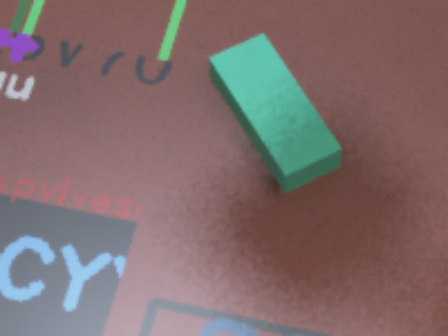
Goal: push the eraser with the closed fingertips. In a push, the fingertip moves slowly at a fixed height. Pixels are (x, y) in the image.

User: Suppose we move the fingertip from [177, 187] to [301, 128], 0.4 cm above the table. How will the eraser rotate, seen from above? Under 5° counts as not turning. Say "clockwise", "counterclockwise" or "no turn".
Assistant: counterclockwise
